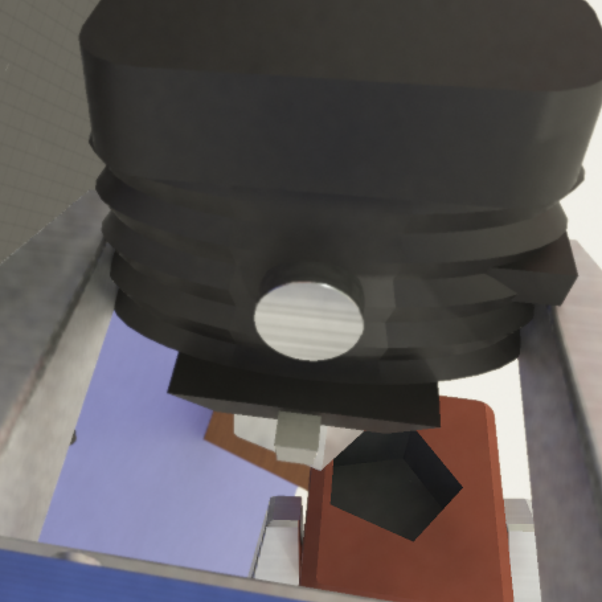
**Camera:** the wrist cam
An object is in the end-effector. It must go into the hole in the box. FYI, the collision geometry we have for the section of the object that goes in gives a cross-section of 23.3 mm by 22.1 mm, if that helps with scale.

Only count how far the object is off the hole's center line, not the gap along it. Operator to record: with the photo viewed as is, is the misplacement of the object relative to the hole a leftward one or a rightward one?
Leftward
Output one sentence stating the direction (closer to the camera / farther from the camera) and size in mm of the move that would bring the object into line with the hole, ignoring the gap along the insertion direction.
Move it 8.7 mm farther from the camera.
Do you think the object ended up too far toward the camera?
Yes
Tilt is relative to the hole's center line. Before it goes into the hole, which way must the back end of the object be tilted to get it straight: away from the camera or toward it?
The back end must be tilted 2° toward the camera.
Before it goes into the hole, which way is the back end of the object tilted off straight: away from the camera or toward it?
The back end is tilted 2° away from the camera.
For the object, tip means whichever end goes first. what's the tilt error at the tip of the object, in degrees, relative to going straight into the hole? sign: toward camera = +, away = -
+2°
